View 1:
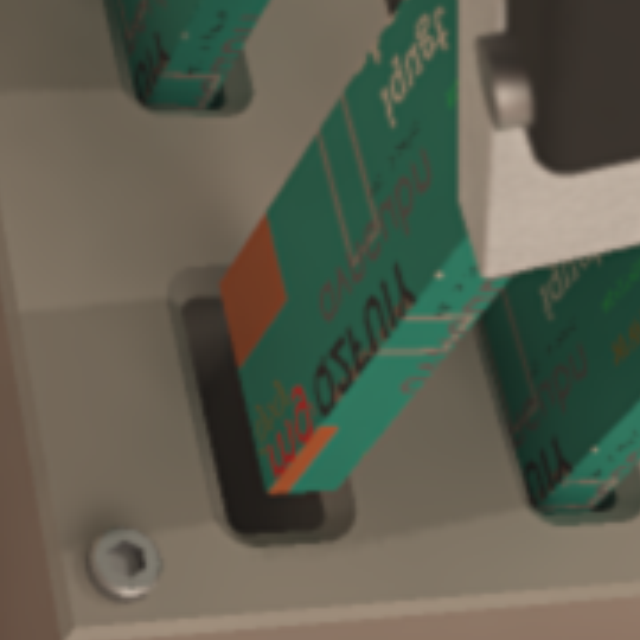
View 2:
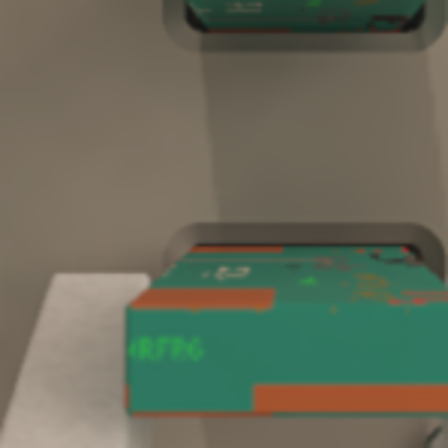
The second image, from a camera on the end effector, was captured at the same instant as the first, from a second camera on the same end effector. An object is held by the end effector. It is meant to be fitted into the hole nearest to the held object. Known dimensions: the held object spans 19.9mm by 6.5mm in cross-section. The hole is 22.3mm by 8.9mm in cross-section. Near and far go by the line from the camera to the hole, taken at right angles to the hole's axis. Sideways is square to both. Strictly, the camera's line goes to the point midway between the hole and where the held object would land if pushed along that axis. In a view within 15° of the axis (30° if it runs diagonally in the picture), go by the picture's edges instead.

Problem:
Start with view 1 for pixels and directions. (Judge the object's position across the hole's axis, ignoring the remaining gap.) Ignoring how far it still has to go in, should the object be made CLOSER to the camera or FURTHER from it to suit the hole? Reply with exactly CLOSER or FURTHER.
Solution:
CLOSER
